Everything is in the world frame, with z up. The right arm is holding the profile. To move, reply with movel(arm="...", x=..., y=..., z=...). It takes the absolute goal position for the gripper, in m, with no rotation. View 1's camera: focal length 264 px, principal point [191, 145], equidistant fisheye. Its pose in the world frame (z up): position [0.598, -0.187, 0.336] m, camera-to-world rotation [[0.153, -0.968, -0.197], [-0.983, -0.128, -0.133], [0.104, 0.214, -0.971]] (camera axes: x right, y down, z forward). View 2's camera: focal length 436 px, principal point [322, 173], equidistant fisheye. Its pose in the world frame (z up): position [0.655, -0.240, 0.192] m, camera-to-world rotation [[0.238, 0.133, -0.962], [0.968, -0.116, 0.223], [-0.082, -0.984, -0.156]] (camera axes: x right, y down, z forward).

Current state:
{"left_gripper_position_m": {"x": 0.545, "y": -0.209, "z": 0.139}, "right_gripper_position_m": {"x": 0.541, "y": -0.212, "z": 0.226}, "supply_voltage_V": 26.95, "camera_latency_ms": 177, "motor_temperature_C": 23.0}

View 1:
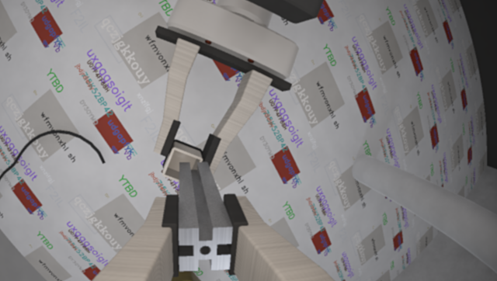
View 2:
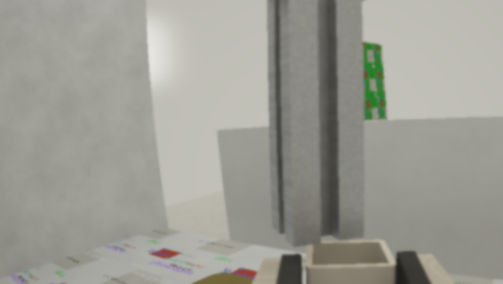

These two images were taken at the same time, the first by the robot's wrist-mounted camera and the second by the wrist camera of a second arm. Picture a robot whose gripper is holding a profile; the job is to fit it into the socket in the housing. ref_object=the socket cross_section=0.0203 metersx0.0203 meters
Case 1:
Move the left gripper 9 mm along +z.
movel(arm="left", x=0.545, y=-0.209, z=0.148)

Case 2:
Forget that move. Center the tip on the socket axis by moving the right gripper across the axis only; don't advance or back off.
movel(arm="right", x=0.544, y=-0.204, z=0.225)
